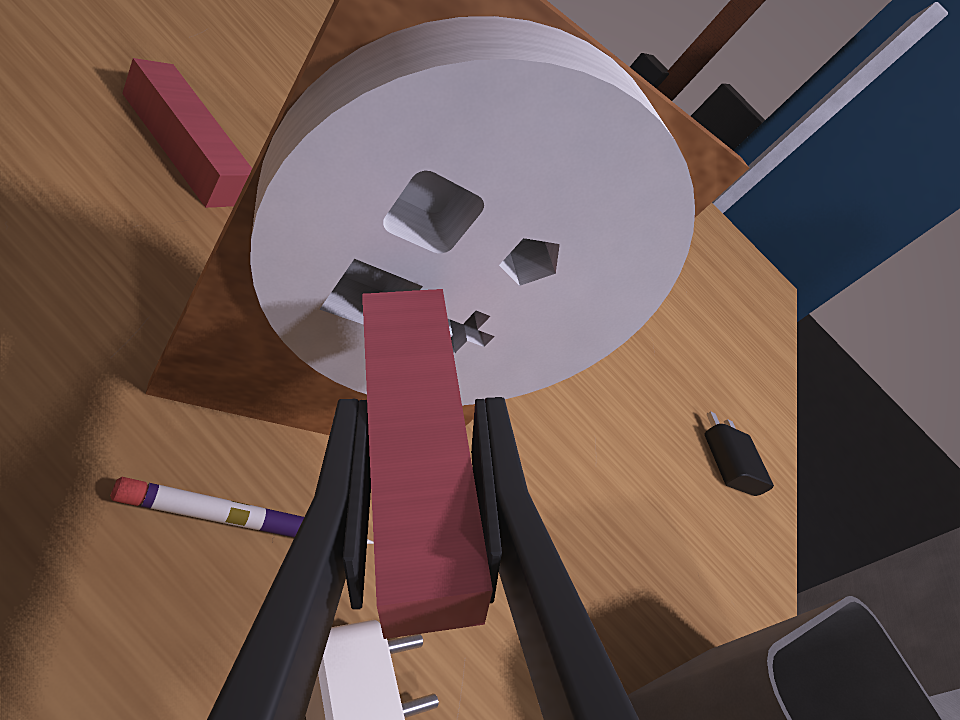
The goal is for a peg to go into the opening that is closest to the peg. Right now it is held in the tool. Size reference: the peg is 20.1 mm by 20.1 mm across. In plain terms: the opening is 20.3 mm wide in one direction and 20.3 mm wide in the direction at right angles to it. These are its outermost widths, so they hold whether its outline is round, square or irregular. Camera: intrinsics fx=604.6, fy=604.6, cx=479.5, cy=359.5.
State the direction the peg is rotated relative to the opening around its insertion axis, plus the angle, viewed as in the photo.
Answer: counterclockwise, 33°
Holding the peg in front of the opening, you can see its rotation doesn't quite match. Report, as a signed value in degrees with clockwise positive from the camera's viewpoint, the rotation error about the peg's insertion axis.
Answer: -33 degrees
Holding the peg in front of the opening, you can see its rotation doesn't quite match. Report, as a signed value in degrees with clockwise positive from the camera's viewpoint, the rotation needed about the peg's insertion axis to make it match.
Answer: +33 degrees
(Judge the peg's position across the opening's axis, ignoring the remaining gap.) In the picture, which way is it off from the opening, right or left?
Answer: right
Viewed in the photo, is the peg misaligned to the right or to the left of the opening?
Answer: Right
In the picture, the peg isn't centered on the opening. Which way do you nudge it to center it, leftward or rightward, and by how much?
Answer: Leftward, 8.2 mm
